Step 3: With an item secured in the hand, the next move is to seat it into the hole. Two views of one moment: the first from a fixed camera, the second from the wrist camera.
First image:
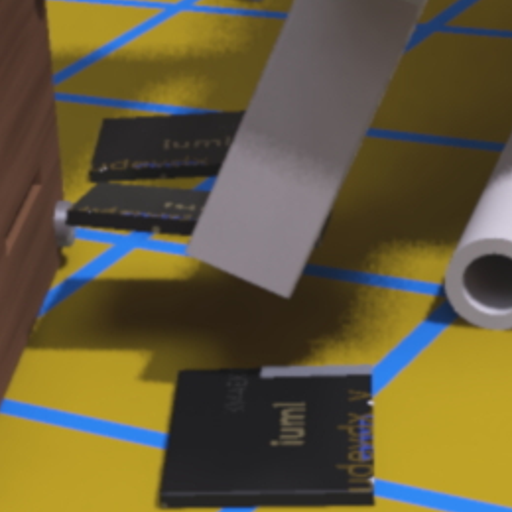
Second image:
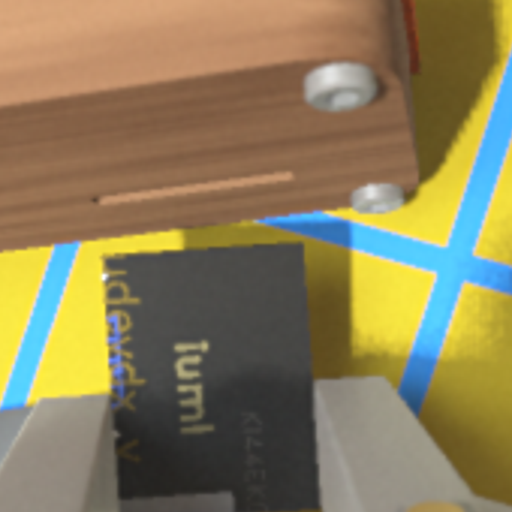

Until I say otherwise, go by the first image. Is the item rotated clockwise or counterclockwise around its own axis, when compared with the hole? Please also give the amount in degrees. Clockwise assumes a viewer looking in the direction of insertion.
13 degrees clockwise
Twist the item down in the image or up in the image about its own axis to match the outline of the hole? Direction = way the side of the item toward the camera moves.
down
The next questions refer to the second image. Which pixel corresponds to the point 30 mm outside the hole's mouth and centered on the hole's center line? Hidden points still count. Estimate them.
[207, 436]
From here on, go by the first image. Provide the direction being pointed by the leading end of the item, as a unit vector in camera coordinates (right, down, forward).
[-0.97, -0.11, 0.23]
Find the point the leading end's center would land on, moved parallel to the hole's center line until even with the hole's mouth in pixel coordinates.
[25, 204]
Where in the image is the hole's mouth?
[24, 209]
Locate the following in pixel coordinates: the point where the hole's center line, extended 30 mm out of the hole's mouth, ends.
[251, 203]
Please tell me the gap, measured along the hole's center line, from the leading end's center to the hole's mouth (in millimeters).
8
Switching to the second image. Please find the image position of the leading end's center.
[202, 249]
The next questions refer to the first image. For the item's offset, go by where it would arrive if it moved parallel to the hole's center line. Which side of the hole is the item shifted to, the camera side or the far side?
The far side, 1 mm.
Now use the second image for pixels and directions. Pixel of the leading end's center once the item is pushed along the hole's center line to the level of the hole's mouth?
[198, 187]
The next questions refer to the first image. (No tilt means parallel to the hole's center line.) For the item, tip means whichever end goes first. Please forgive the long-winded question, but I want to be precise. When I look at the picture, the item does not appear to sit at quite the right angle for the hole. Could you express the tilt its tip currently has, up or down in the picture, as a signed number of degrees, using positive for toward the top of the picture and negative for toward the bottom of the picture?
+6°
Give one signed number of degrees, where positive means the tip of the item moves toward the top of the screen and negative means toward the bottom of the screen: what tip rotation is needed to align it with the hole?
-6
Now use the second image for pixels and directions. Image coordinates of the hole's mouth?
[191, 189]
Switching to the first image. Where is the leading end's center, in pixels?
[81, 202]
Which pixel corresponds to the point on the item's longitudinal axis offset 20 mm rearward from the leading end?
[233, 215]
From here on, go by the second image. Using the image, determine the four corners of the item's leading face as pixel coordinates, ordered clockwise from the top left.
[101, 254], [303, 241], [301, 243], [102, 256]
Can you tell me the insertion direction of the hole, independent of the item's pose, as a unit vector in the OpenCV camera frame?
[-0.07, -0.99, 0.10]
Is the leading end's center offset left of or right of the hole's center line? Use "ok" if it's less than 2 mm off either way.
ok
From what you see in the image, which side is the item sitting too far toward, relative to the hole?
The right
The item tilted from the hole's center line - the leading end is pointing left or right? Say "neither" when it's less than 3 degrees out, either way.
neither
